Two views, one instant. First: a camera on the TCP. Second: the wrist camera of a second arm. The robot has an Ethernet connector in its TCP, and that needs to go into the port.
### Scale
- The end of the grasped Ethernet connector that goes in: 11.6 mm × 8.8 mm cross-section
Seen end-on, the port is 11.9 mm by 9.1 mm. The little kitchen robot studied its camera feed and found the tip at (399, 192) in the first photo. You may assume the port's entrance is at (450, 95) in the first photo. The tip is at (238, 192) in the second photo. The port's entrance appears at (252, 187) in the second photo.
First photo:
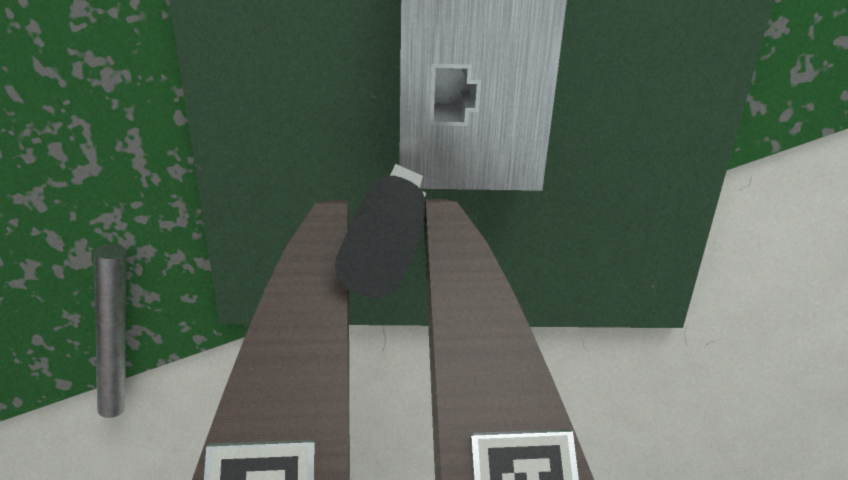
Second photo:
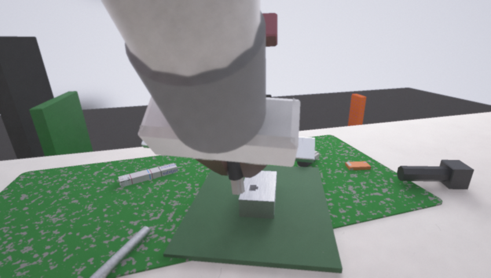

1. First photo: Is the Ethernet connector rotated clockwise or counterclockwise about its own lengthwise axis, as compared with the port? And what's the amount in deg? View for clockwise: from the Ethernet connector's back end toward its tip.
22 degrees clockwise

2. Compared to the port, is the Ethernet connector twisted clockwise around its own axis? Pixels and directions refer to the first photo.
Yes

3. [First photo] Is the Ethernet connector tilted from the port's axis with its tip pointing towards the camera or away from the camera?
Away

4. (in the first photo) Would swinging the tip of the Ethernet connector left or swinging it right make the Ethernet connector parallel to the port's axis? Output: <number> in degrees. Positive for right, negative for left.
-5

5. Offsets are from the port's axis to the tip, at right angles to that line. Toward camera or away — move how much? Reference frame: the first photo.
19 mm toward the camera.

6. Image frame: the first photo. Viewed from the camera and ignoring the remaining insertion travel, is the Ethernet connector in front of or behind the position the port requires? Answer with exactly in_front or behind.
behind
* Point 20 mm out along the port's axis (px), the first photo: (456, 123)
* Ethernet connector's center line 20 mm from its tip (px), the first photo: (388, 221)
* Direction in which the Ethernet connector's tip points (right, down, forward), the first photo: [0.08, -0.36, 0.93]
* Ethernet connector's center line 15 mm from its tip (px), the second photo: (236, 177)
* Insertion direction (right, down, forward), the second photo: [0.02, 0.93, 0.37]
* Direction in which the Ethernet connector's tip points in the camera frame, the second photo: [0.10, 0.96, 0.25]
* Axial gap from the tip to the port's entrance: 7 mm
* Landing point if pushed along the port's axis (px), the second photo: (238, 198)
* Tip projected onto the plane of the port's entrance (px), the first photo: (399, 180)
